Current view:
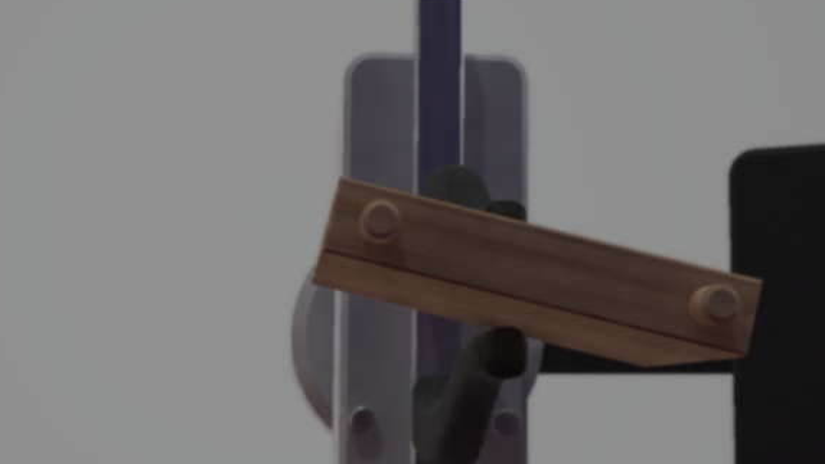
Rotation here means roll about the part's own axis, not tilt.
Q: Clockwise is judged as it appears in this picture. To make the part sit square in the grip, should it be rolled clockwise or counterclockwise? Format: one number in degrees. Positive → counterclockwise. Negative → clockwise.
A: +13
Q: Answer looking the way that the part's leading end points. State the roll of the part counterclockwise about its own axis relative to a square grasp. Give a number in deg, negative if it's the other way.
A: +13
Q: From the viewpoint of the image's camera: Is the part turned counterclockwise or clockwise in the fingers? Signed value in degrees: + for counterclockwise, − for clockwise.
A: -13
